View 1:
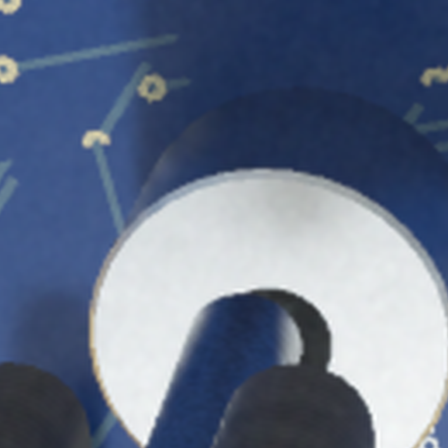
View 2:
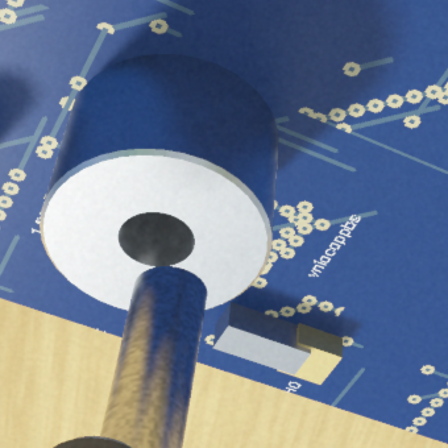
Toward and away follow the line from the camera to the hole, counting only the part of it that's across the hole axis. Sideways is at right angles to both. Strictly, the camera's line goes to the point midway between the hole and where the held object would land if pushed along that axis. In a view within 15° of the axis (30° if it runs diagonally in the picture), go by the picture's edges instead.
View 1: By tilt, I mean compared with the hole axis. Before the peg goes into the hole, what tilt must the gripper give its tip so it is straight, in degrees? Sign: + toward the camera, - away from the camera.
-3.1°
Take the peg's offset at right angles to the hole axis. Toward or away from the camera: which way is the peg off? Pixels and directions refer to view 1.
Toward the camera
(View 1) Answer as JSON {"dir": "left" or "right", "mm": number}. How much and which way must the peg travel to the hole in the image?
{"dir": "right", "mm": 1.4}
